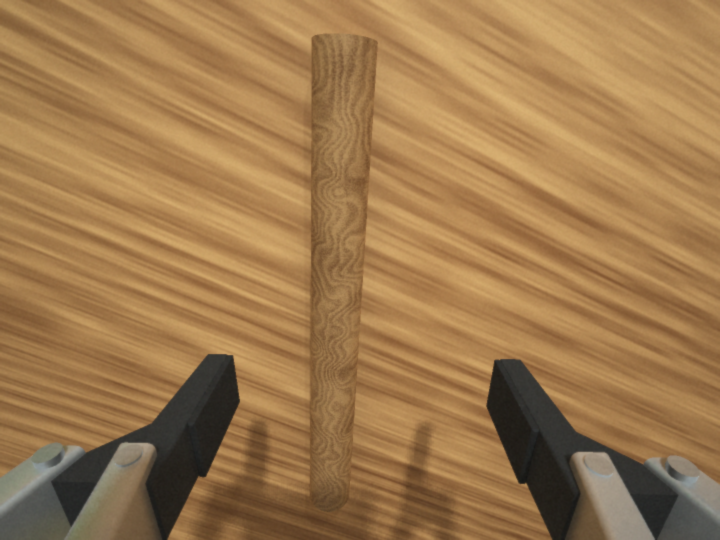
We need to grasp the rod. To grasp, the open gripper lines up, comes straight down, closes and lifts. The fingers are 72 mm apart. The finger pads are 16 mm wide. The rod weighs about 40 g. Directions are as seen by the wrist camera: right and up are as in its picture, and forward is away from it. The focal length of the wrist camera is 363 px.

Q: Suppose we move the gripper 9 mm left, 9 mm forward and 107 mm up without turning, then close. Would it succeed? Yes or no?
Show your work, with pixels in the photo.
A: Open fingertips: (218, 26) and (449, 27)
Their height above the table: 9 mm
Way in: clear.
The fingers overlap it by 12 mm from their tips.
Width at the pads: 20 mm
Once gripped, the pads press on it head-on.
Weight: about 40 g
Center of mass: (335, 323), 100 mm horizontally from the middle of where it's gripped
The pads can hold that.
Answer: Yes

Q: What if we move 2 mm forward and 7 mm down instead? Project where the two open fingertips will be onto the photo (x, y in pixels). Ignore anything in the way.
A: (240, 398) and (486, 403)

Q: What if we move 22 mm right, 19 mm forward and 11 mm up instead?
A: (320, 328) and (533, 332)

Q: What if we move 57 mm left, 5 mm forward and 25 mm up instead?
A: (52, 288) and (293, 292)
